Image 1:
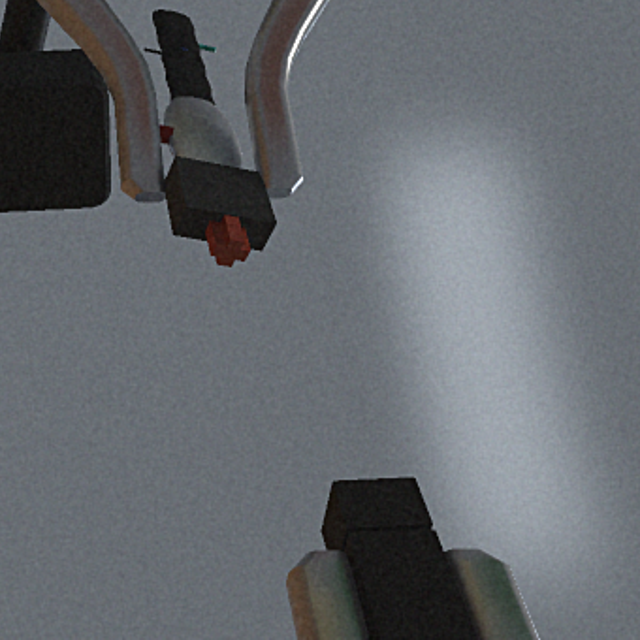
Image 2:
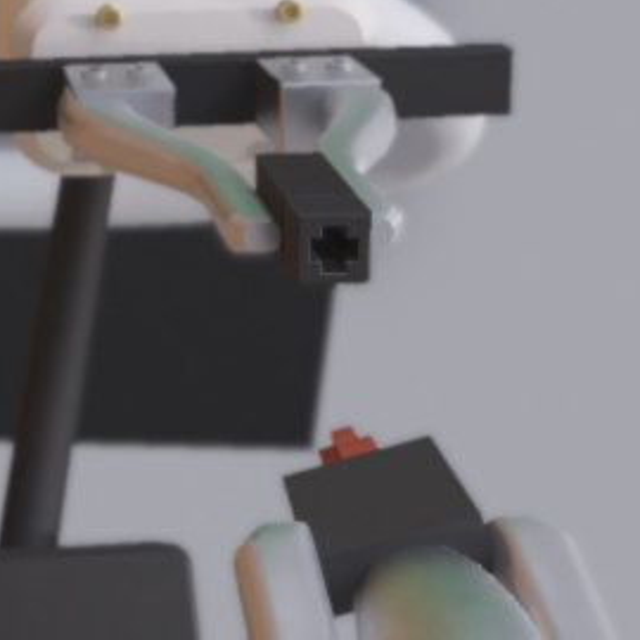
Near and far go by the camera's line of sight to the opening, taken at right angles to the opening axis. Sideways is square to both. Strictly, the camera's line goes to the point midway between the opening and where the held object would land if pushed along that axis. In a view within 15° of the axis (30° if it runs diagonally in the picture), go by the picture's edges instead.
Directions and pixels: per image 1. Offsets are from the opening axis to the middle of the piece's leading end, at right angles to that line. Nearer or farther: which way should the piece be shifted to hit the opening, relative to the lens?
Farther
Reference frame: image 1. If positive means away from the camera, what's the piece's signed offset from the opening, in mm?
-7 mm
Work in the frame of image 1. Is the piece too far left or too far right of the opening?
left
